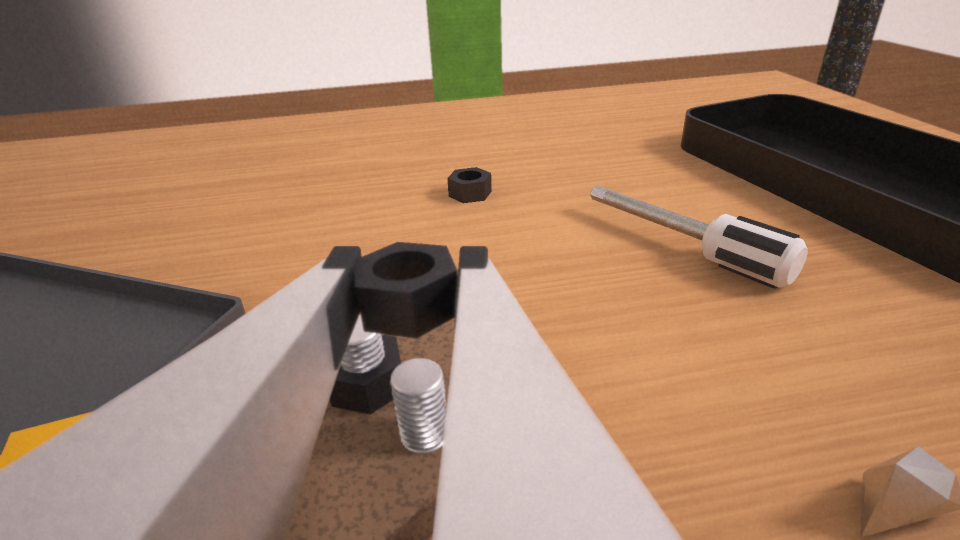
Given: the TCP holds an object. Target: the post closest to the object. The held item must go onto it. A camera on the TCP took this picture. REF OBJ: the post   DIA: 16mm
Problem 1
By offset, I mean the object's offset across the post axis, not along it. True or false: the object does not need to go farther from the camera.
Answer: False
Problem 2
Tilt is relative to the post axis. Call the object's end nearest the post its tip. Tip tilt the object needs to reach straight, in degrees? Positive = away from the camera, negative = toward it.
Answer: +4°
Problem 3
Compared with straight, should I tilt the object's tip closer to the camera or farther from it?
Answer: Farther from the camera.
